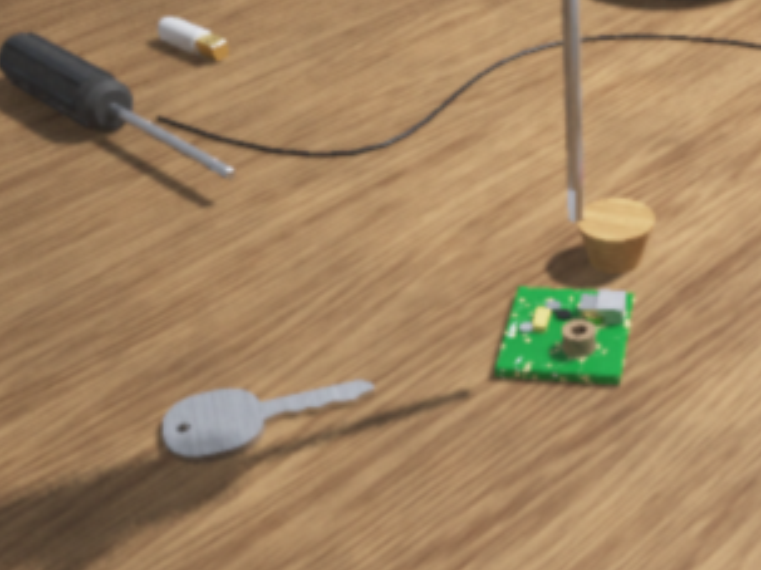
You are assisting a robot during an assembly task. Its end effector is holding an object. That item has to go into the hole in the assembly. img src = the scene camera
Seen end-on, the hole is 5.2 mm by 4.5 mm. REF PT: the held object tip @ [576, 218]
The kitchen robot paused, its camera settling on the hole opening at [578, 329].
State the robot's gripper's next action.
It's lined up and straight, so push it straight in.
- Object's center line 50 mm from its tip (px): [571, 45]
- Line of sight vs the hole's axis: 53.4 deg
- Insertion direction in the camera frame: [0.04, 0.80, 0.59]
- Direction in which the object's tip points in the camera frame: [0.04, 0.81, 0.59]
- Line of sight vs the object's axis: 58.4 deg
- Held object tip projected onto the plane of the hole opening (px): [579, 329]
